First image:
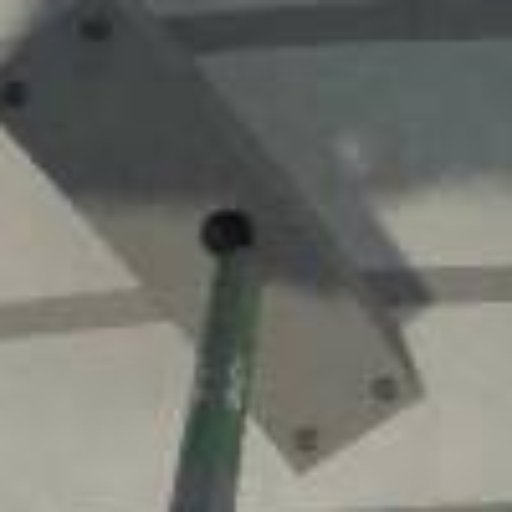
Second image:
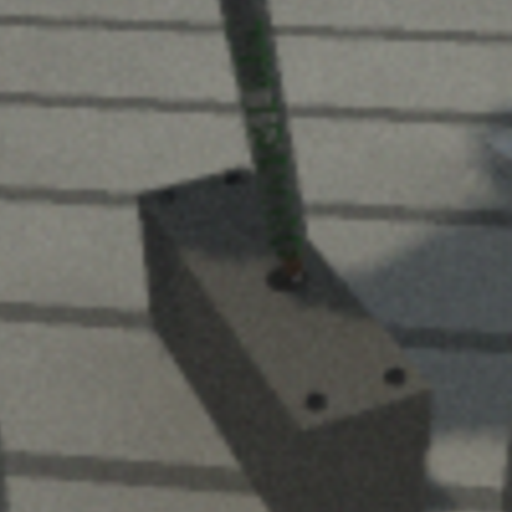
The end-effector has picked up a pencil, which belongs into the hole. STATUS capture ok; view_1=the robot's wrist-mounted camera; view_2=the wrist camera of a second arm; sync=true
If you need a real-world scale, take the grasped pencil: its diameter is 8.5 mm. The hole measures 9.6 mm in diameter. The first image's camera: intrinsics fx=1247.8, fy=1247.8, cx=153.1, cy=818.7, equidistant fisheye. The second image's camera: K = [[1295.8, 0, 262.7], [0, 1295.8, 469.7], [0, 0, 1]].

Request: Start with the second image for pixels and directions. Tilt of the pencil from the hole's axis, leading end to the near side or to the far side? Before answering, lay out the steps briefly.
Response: If it were straight, the pencil would be seen about 54° from end-on
It's seen about 44° from end-on
Its tail end leans 54 - 44 = 10° to the near side, so its leading end points to the far side
Final answer: far side
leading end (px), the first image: (242, 248)
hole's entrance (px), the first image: (228, 235)
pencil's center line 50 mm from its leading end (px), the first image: (217, 410)
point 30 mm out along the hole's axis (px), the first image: (228, 284)
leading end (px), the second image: (295, 279)
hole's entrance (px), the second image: (287, 279)
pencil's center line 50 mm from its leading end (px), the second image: (259, 89)
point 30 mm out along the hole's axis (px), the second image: (284, 154)
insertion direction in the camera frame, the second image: [0.03, 0.72, 0.69]
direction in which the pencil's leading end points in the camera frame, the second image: [0.15, 0.57, 0.81]
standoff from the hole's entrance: 1.5 mm
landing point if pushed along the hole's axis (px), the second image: (295, 285)
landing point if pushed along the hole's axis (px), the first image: (242, 246)
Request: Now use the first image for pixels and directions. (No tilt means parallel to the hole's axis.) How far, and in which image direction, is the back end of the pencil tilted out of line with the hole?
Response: 4° to the left
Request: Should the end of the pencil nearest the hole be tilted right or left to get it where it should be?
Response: left
